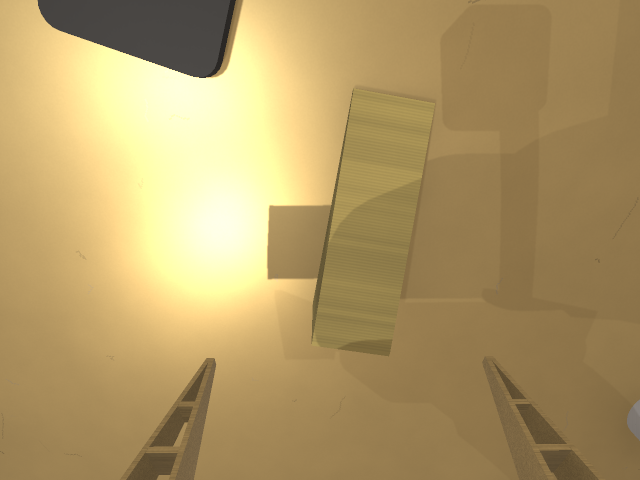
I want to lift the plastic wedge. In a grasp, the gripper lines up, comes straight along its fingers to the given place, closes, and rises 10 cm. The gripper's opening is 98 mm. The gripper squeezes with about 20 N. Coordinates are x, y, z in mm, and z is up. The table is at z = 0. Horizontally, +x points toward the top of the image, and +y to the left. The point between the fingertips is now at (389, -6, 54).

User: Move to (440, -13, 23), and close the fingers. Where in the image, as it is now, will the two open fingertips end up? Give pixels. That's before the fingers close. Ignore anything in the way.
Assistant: (240, 203) and (491, 201)

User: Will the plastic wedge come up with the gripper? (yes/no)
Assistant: no
